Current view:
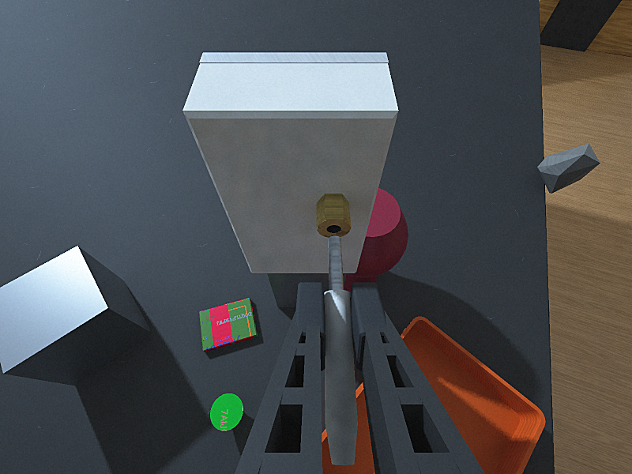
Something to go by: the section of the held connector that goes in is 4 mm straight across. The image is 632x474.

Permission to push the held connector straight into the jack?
Yes. It's lined up and straight, so guide it straight in.
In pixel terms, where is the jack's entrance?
[333, 229]
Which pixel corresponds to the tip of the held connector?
[334, 237]
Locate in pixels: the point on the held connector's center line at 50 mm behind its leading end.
[341, 436]
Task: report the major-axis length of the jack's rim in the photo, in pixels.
14 px
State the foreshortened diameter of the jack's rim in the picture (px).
8 px
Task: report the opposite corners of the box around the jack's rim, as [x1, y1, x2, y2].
[326, 225, 341, 232]
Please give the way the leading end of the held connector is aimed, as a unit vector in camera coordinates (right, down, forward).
[0.00, -0.85, 0.53]
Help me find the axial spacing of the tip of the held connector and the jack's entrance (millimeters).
3.1 mm
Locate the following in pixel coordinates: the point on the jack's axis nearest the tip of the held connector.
[334, 237]
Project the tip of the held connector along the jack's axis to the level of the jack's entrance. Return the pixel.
[334, 229]
